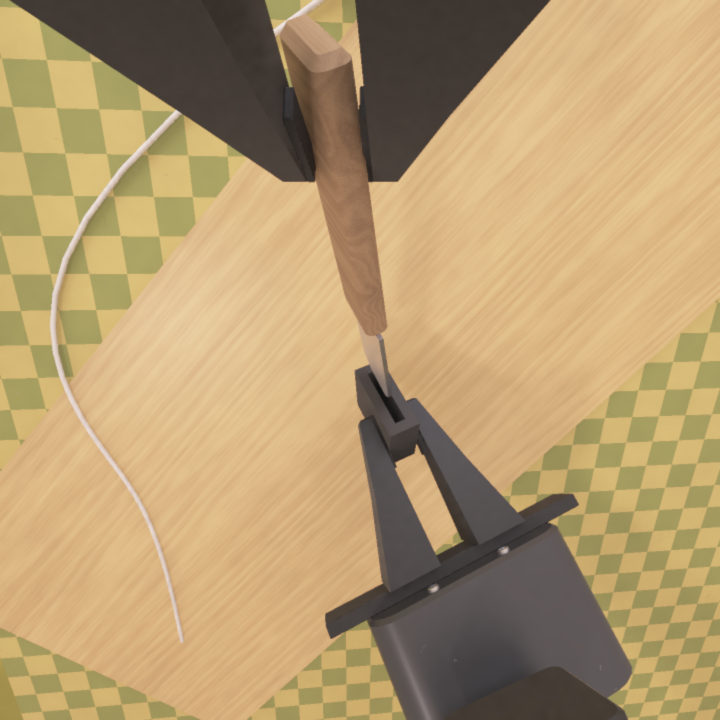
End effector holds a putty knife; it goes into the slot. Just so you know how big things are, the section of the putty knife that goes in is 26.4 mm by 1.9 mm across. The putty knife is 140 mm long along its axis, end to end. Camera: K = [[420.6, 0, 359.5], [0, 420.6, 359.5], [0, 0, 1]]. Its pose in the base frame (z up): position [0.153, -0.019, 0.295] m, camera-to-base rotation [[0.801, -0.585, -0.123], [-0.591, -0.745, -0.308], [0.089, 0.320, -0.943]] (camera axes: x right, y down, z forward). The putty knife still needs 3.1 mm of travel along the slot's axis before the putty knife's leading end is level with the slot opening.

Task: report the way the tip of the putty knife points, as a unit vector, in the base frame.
[-0.30, -0.73, -0.61]
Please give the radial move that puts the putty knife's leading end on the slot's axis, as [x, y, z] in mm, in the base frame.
[-0.1, -4.1, 4.9]
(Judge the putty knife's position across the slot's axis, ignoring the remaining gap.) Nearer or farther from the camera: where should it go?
nearer
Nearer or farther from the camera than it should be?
farther
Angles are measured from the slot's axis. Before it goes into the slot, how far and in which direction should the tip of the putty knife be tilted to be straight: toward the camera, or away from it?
3° toward the camera
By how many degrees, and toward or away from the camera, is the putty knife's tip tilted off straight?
3 degrees, away from the camera.
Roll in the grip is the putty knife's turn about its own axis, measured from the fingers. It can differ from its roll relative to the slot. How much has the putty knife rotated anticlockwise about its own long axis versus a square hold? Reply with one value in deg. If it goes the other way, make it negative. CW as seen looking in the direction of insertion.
27
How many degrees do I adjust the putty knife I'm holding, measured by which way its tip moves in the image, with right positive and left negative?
-5°
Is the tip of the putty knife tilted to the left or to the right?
The tip is tilted to the right.
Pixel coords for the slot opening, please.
(385, 395)
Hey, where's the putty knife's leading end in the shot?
(379, 381)
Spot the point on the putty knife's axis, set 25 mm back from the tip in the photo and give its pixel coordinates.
(373, 353)
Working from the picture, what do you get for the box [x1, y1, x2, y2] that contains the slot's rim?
[367, 370, 405, 423]
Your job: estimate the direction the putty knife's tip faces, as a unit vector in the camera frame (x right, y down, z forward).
[0.13, 0.53, 0.84]
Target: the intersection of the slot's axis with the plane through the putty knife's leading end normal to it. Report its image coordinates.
(385, 392)
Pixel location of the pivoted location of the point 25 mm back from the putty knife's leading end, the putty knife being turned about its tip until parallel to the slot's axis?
(379, 350)
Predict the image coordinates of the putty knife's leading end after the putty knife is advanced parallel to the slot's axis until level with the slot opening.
(379, 385)
